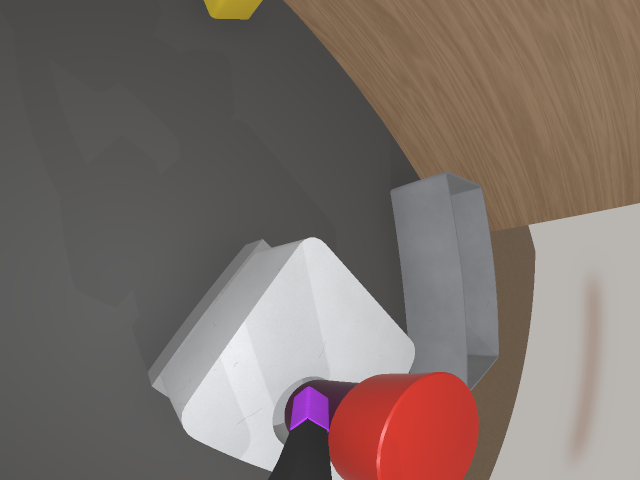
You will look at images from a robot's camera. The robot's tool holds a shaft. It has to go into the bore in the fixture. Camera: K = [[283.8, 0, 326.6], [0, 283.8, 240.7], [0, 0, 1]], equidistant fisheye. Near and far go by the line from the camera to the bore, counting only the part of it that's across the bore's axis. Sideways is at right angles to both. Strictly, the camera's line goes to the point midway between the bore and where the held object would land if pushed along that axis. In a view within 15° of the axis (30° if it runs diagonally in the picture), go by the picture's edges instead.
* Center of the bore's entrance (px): (308, 414)
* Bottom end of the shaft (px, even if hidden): (317, 413)
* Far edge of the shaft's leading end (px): (341, 424)
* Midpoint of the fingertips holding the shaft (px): (355, 425)
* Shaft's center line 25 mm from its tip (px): (348, 423)
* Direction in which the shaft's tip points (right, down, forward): [-0.47, 0.37, 0.80]
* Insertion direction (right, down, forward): [-0.63, 0.14, 0.76]
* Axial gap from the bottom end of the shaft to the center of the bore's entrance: 6.7 mm
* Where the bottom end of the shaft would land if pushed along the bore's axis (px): (307, 408)
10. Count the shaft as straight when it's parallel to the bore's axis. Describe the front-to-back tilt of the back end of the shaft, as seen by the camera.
Leaning toward the camera
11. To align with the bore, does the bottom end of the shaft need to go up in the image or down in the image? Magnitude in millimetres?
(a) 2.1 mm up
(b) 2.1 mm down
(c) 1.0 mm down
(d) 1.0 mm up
b
